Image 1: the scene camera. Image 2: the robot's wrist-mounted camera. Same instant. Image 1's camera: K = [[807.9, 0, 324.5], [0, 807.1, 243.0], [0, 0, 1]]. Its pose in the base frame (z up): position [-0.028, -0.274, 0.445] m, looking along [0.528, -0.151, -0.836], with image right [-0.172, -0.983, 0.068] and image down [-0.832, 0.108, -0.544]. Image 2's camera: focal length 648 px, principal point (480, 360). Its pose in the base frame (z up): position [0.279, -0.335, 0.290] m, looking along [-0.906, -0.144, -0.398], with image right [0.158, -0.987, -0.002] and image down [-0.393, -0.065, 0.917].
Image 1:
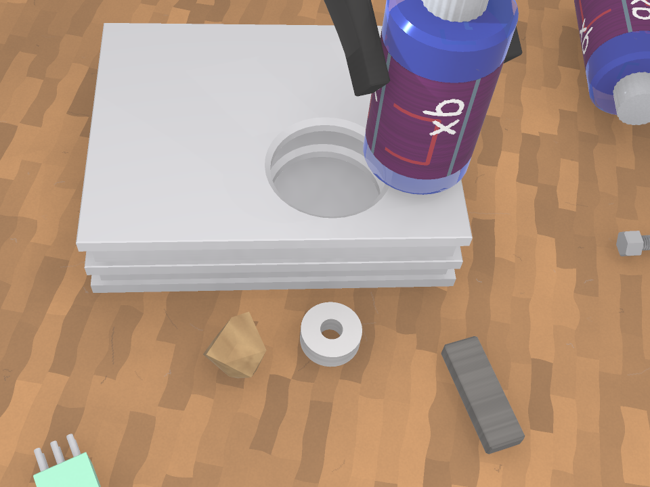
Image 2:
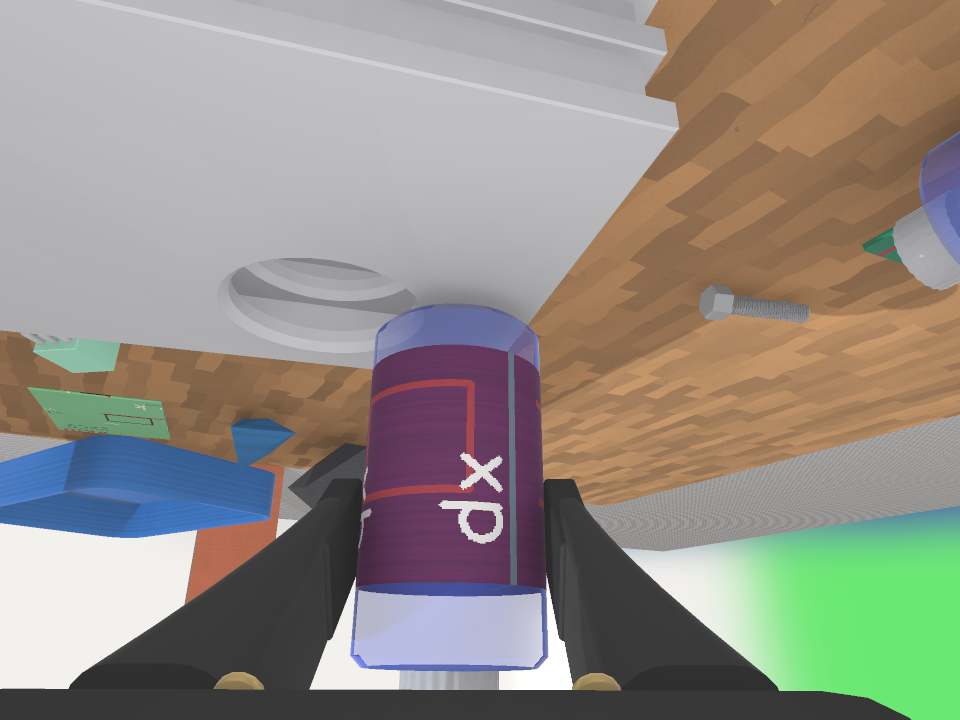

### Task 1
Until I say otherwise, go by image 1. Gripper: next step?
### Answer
Shift the gripped bottle 29.4 mm left and 9.0 mm to the near side. Then slide it straight in.
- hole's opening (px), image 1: (328, 165)
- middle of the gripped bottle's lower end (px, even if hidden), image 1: (415, 155)
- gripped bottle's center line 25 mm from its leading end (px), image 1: (427, 106)
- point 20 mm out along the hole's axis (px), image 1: (333, 127)
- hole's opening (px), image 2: (323, 312)
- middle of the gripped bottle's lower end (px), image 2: (457, 337)
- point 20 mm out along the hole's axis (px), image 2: (314, 395)
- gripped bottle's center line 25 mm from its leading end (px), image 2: (454, 441)
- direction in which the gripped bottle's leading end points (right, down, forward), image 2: [0.01, -0.92, 0.40]
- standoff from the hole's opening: 3.3 mm
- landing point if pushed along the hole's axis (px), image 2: (457, 325)
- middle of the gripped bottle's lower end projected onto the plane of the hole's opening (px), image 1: (414, 161)
